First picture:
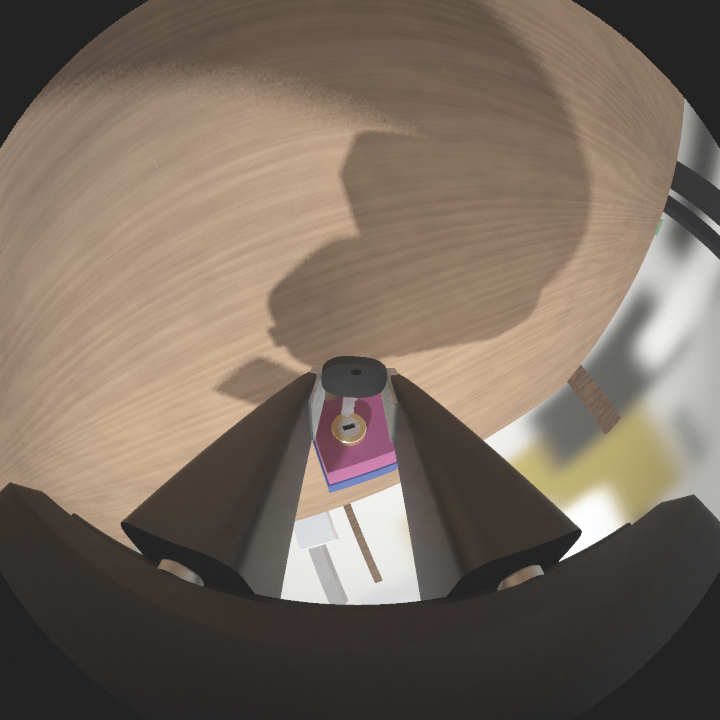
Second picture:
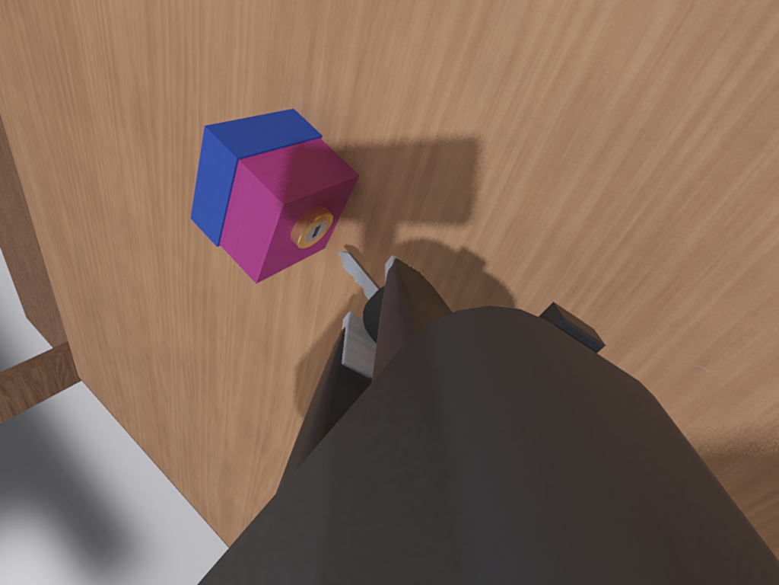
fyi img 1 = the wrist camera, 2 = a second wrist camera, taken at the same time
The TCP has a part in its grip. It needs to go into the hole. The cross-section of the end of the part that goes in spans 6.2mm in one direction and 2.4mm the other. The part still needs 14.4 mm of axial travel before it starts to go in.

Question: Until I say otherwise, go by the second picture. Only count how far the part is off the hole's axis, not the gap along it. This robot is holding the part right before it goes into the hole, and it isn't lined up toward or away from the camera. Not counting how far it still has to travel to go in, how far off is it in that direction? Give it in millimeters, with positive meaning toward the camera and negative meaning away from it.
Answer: +1.0 mm
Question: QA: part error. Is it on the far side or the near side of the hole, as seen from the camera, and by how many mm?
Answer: Near side, 1.0 mm
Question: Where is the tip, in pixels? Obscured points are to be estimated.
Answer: (341, 252)
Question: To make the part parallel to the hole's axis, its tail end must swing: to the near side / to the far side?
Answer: Far side
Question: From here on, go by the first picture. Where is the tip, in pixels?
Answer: (347, 414)
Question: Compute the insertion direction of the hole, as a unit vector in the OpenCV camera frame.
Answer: [-0.06, 0.67, 0.74]
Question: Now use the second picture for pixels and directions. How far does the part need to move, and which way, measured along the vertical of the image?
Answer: 0.9 mm toward the bottom
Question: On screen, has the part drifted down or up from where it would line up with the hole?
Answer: Up
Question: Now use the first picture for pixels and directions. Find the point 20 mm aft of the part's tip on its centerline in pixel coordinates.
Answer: (350, 396)
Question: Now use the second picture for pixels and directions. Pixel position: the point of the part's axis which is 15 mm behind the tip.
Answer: (363, 280)
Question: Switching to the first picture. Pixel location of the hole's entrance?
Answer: (348, 426)
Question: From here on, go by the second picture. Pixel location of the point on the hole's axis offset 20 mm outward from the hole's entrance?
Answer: (349, 264)
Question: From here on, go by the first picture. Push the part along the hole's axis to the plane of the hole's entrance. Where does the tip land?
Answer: (346, 427)
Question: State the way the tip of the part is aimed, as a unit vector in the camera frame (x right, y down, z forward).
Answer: [-0.12, 0.58, 0.81]
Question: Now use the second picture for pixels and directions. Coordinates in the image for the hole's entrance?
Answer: (316, 231)
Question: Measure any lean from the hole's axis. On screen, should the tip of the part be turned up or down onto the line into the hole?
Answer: down
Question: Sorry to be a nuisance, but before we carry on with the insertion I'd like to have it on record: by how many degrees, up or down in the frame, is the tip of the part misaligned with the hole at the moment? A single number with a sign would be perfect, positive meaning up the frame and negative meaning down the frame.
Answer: +5°
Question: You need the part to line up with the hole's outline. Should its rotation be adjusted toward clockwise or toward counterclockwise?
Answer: It should be adjusted toward counterclockwise.
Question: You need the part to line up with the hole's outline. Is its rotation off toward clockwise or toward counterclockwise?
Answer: It's off toward clockwise.
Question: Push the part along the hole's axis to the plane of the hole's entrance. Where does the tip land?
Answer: (317, 229)
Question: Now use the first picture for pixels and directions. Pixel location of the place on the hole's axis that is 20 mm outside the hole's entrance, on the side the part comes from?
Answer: (350, 408)
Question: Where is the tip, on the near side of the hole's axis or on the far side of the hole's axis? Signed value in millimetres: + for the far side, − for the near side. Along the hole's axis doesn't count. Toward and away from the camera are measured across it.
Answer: -0.5
